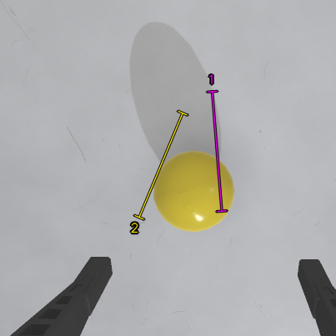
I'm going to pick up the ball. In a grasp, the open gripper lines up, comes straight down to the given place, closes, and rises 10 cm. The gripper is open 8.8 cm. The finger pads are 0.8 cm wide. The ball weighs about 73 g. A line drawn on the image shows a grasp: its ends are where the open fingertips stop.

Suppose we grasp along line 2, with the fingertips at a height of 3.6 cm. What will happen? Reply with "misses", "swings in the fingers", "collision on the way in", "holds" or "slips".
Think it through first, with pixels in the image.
Open fingertips: (139, 217) and (182, 113)
Way in: clear.
The fingers overlap it by 0.9 cm from their tips.
They meet a corner or a slope.
That's too steep for friction to hold.
Answer: slips
